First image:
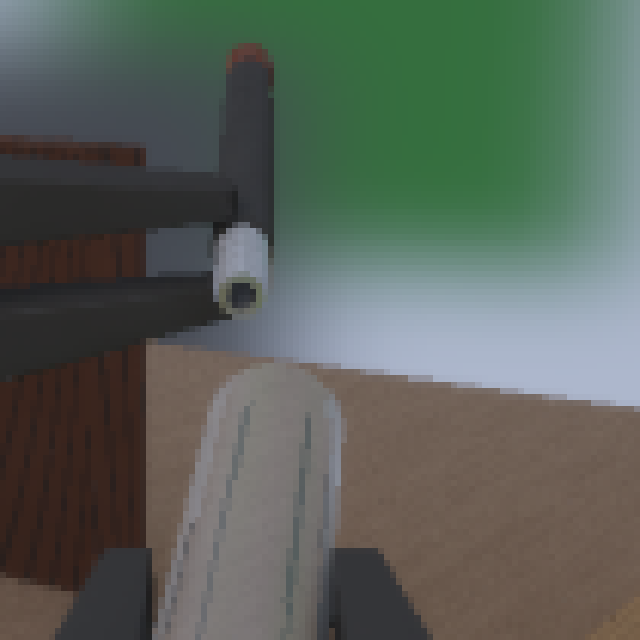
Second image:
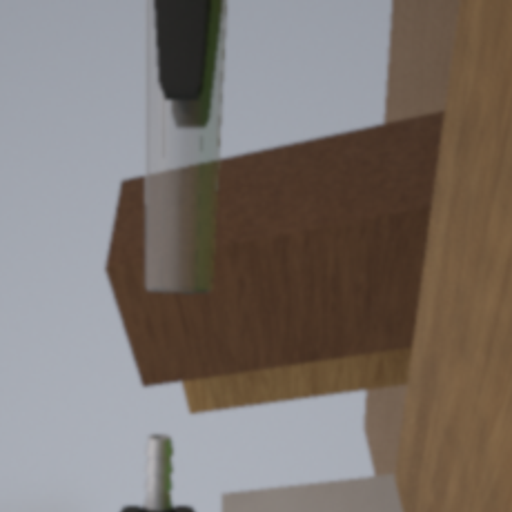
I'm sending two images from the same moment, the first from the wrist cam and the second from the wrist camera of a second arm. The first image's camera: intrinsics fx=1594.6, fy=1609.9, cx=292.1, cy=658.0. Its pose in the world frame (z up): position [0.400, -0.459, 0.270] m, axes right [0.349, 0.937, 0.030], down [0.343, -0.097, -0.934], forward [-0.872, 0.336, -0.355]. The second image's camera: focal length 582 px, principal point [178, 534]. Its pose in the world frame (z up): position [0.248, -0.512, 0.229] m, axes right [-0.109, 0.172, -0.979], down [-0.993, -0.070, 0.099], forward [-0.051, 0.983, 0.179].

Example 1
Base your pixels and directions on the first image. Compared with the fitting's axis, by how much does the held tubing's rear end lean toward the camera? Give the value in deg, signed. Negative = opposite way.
0
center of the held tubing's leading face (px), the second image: [179, 290]
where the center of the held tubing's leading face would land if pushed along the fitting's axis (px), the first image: [274, 321]
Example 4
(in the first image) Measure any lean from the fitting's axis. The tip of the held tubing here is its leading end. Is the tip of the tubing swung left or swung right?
It's swung right.
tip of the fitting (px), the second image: [159, 436]
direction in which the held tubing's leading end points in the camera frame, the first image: [0.06, -0.53, 0.85]
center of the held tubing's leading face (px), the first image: [275, 427]
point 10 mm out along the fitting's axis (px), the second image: [160, 378]
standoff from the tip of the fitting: 23.7 mm
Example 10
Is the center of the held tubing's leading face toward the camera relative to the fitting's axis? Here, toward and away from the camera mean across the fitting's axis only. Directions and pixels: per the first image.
no
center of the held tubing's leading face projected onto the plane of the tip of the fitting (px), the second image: [174, 433]
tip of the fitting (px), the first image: [241, 296]
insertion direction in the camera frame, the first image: [-0.01, -0.53, 0.85]
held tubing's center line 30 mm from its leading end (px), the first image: [244, 622]
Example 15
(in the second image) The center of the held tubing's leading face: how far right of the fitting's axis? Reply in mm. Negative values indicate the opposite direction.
2.7
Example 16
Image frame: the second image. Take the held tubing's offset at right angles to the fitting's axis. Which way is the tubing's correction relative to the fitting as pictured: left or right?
Left
